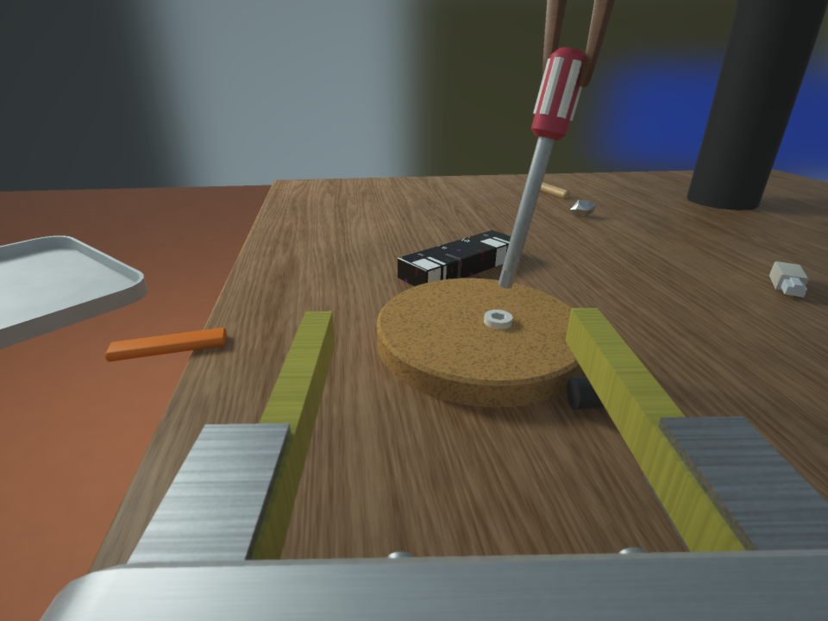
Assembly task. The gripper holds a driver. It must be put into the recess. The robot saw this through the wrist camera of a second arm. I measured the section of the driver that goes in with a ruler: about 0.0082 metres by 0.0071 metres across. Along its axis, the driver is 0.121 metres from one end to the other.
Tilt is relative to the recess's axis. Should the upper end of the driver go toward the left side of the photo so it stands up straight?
Yes

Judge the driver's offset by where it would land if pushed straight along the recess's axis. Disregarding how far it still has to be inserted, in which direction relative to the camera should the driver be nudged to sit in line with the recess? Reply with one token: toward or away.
toward

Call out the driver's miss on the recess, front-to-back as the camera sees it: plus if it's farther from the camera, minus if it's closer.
+2 mm

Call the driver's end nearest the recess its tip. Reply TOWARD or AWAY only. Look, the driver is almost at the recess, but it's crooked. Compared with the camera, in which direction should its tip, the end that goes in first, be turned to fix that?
AWAY

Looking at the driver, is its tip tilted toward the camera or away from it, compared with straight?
toward

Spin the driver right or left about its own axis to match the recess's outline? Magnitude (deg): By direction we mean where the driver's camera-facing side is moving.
Unclear from this view: probably between 12° left and 21° right. A closer look or another angle would help.

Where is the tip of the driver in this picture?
(504, 286)

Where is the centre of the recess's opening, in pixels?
(498, 316)

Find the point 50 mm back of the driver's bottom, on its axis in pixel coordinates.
(529, 199)

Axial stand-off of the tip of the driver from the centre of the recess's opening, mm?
18 mm

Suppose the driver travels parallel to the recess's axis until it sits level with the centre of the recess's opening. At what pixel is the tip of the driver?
(501, 314)

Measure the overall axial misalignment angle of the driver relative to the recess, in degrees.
13°
